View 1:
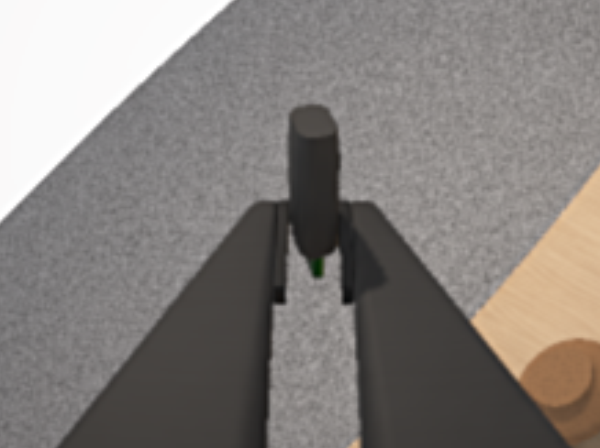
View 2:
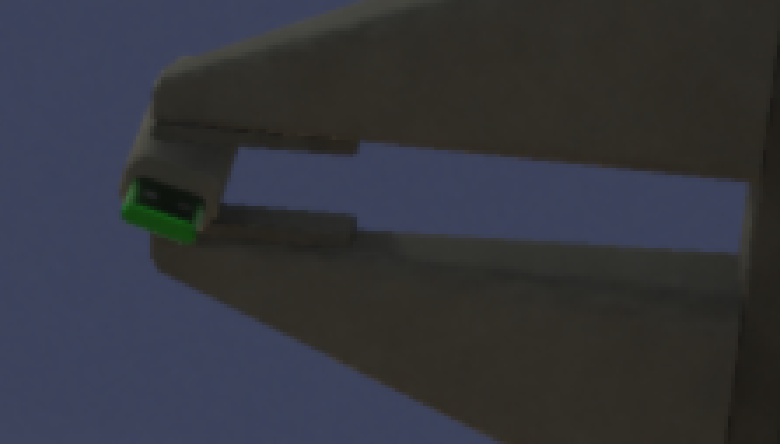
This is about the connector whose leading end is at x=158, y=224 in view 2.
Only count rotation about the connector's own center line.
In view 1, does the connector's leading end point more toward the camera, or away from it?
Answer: Away
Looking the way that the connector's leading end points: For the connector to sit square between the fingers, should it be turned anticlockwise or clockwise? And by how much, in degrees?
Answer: 16 degrees clockwise
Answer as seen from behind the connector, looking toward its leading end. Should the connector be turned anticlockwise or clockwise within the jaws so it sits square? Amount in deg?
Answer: 16 degrees clockwise
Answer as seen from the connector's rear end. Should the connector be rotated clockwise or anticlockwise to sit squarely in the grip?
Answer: Clockwise
